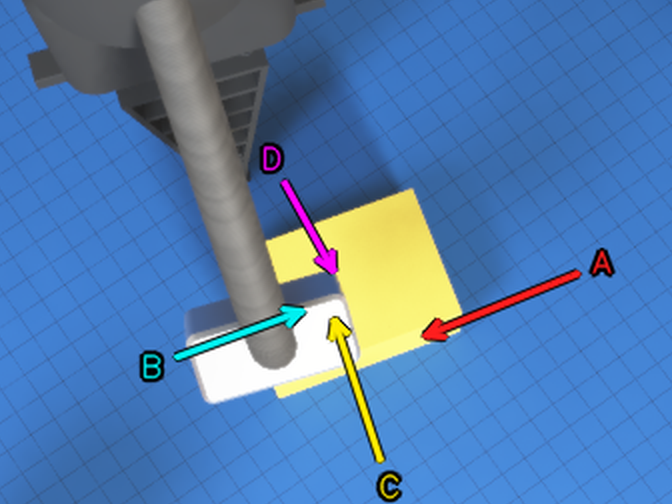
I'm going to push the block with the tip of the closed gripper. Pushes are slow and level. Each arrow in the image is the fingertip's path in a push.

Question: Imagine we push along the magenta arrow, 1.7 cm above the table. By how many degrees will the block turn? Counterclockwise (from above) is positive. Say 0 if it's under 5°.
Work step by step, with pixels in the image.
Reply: The push goes from (284, 182) to (332, 269).
In the image, it goes mostly down.
The center of mass is at (345, 294).
The push's line passes through the center of mass.
Pushing down, through the center of mass, slides it with almost no turn.
Answer: 0
